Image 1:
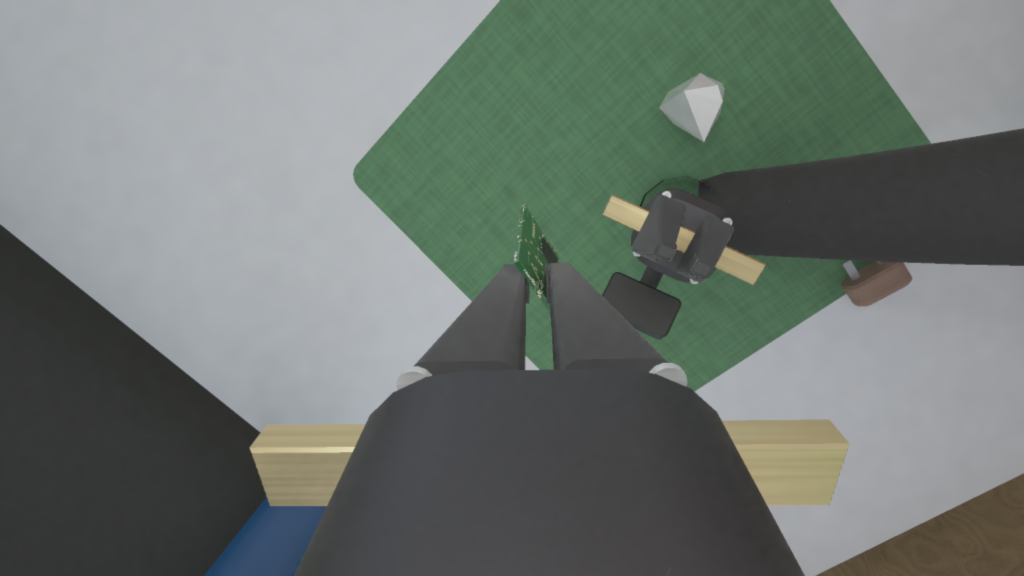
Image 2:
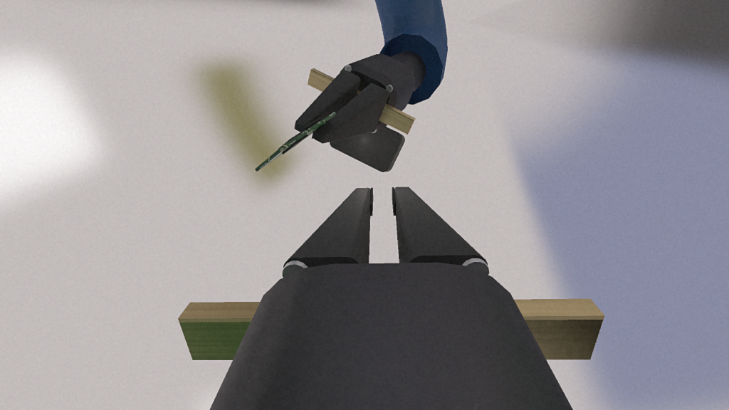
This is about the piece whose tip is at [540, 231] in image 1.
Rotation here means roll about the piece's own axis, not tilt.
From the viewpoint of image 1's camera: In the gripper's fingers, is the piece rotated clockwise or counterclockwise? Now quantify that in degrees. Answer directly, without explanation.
31.0 degrees counterclockwise
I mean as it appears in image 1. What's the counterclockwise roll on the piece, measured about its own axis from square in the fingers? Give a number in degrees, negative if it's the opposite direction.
31.0
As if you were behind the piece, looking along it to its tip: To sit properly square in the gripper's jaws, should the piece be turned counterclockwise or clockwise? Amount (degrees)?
31.0 degrees clockwise
